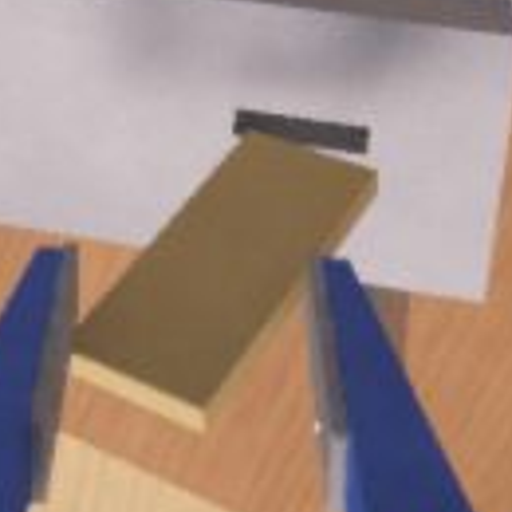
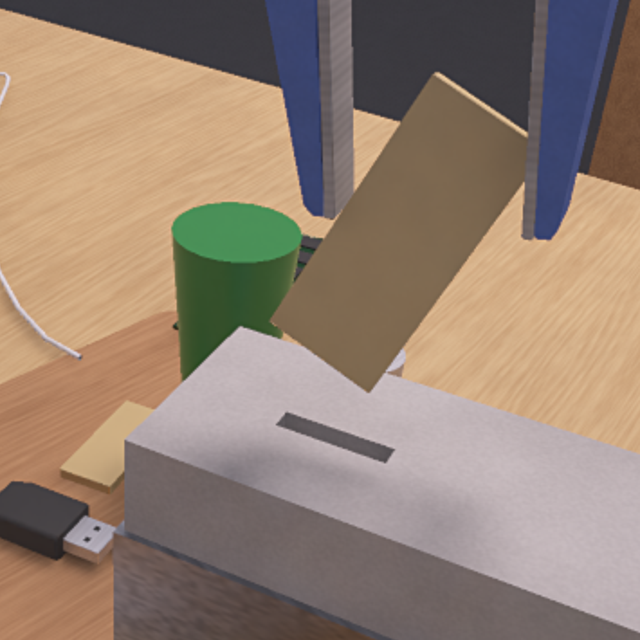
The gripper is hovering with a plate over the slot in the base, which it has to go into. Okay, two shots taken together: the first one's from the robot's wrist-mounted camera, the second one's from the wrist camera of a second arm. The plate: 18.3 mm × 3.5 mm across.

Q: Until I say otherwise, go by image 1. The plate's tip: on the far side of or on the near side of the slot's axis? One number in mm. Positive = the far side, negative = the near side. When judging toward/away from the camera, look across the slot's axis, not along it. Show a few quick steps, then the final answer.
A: Image 1: tip at (313, 159), slot at (300, 131)
Image 2: tip at (321, 354), slot at (334, 436)
Let g be the gap along the axis, d the offset away from image 1's camera, and s the offset to the right in image 1
s ≈ 2.3 mm
In image 1 it looks 3.1 mm out along the axis: 0.39 g + 0.92 d - 0.01 s = 3.1
In image 2 it looks 11.8 mm out along the axis: 0.8 g + 0.55 d + 0.23 s = 11.8
Solving: g = 16.6 mm, d = -3.6 mm
Answer: -3.6

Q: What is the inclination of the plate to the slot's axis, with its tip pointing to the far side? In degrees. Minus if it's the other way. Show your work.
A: Tip at (313, 159)
30 mm back along its center line: (191, 312)
If it were straight, that would be at (294, 272)
The difference has a component of 77.5 px to the far side
At about 8.18 px/mm, that's 77.5 / 8.18 = 9.5 mm
Its rear end leans asin(9.5 / 30) = 18° that way, so its tip points to the near side
Answer: -18

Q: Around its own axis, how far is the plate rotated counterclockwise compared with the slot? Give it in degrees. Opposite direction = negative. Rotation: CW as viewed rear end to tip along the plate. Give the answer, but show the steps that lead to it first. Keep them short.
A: Across its tip, its midline runs from (250, 139) to (379, 180)
Matched to the slot, that would run from (250, 135) to (379, 184)
So it's rolled about 4° counterclockwise
Answer: 4

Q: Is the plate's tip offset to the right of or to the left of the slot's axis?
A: Right

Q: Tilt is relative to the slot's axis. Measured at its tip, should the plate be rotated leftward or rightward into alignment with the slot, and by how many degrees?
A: Leftward, 20°
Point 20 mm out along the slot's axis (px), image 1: (288, 192)
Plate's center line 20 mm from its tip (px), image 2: (396, 246)
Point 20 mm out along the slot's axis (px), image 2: (348, 330)
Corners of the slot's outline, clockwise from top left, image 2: (286, 411), (395, 449), (385, 463), (275, 424)
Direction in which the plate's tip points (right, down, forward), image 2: [-0.51, 0.77, 0.40]
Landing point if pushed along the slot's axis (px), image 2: (311, 443)
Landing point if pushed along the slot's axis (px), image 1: (321, 110)

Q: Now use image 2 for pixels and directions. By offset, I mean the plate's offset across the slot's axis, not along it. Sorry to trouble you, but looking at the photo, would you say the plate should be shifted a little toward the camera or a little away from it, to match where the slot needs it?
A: away

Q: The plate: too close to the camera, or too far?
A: Too close

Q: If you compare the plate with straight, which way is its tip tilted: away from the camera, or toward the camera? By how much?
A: Toward the camera, 10 degrees

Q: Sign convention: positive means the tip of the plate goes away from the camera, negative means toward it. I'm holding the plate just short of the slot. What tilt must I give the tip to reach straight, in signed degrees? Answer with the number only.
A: 10
